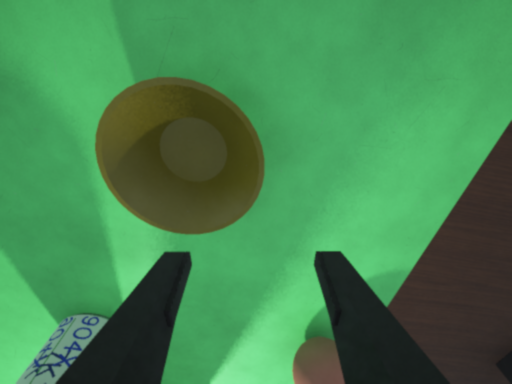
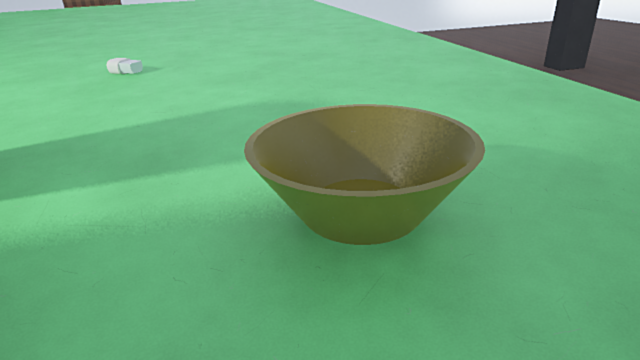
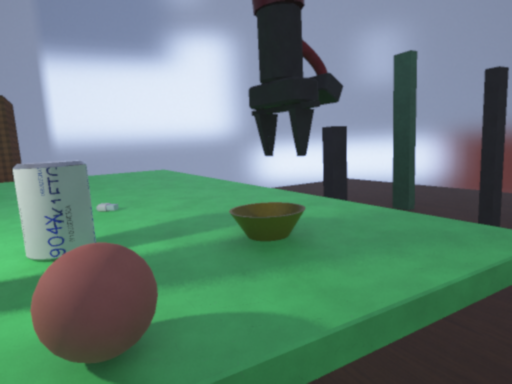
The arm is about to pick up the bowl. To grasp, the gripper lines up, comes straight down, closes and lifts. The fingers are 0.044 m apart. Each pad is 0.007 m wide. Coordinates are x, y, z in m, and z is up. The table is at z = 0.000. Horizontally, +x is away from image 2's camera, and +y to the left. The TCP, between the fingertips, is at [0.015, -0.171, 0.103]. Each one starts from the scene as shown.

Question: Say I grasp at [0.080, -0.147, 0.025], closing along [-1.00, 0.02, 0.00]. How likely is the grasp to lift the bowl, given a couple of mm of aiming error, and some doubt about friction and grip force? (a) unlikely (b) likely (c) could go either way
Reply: a

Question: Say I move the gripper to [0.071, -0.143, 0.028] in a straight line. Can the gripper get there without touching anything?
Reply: No.
